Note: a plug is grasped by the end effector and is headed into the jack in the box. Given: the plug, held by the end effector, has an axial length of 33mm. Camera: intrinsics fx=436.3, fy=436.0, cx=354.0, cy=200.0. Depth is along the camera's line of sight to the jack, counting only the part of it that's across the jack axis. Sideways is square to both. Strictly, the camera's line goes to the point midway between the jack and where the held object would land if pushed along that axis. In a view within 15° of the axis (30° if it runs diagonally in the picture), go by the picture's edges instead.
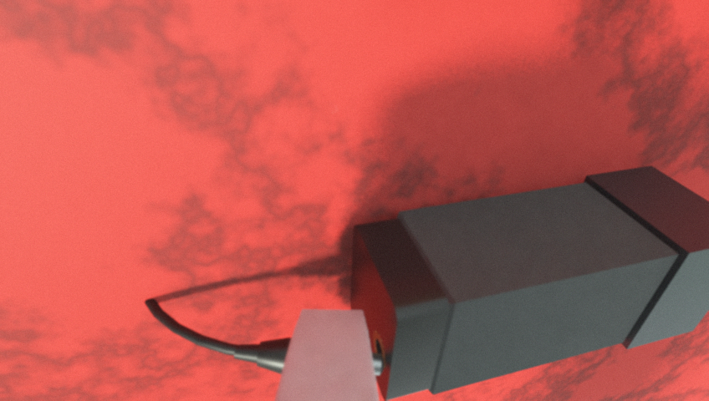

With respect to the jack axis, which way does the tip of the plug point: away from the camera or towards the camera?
Towards
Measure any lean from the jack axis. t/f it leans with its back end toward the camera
false
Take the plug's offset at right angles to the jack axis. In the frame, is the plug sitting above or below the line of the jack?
Below
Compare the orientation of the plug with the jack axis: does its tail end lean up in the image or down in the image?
Up
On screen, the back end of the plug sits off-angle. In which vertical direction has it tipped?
Up
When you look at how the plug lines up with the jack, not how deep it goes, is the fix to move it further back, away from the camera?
Yes
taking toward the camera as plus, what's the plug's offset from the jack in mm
+3 mm
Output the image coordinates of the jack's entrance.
(379,349)
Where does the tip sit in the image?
(382,364)
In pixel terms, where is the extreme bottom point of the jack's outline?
(381,360)
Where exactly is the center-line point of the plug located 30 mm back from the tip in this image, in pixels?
(268,354)
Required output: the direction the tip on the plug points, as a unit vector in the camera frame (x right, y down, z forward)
[0.99, 0.11, 0.06]
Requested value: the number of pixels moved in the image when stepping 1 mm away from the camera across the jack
0.9
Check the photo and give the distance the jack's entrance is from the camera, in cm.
12.7 cm
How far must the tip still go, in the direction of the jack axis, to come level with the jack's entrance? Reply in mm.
1 mm
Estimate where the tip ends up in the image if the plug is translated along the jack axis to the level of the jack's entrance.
(385,363)
